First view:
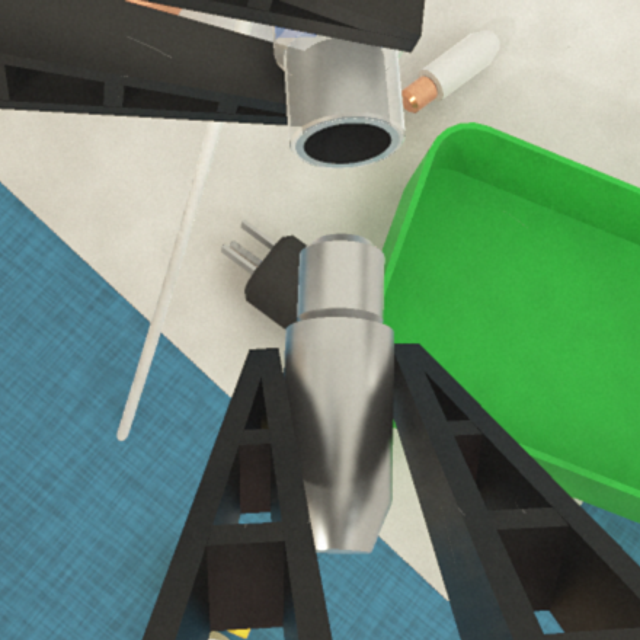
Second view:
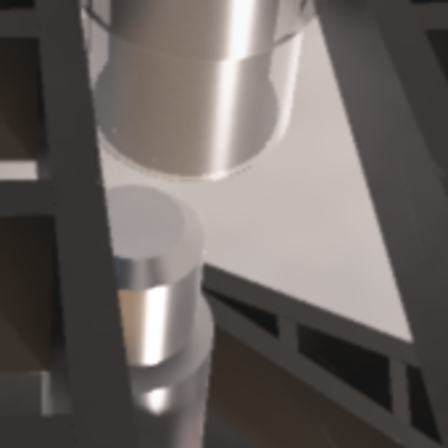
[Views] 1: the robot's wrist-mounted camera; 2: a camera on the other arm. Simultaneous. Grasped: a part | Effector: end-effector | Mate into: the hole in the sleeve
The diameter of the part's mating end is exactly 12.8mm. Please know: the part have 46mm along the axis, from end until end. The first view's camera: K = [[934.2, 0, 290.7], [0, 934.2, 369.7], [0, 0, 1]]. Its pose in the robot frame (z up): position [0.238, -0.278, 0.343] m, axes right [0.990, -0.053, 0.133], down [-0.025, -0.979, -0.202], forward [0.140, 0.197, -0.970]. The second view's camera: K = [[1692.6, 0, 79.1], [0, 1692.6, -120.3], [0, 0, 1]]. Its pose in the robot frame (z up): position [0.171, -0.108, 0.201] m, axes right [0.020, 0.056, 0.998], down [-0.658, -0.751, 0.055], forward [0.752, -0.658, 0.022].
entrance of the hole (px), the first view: (347, 144)
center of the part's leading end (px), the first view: (342, 244)
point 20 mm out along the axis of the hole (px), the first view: (357, 268)
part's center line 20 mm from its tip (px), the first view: (338, 372)
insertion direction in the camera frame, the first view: [-0.06, -0.97, 0.23]
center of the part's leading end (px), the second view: (135, 221)
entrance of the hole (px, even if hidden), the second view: (185, 102)
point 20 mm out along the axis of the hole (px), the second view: (172, 246)
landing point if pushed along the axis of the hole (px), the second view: (142, 112)
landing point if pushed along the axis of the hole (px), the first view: (335, 155)

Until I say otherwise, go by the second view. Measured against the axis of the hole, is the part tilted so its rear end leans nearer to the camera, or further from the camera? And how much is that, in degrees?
nearer, 6 degrees

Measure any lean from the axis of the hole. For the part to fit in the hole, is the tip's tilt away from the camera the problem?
Yes

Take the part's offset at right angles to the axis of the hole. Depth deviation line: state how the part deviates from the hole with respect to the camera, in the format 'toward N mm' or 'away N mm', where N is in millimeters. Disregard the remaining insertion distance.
toward 1 mm

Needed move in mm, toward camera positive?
-1 mm

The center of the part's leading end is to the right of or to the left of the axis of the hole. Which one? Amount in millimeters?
left, 4 mm

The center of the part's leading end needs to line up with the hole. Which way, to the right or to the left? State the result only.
right

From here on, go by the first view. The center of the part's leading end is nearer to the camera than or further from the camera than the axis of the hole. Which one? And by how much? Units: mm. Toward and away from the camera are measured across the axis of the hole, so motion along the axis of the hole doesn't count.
further, 3 mm

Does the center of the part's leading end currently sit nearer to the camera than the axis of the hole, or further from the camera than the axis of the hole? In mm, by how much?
further, 3 mm

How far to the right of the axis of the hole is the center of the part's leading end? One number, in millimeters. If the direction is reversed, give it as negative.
-2

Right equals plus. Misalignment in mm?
-2 mm

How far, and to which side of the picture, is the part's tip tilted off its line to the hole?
5° to the right

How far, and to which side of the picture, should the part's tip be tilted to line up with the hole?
5° to the left
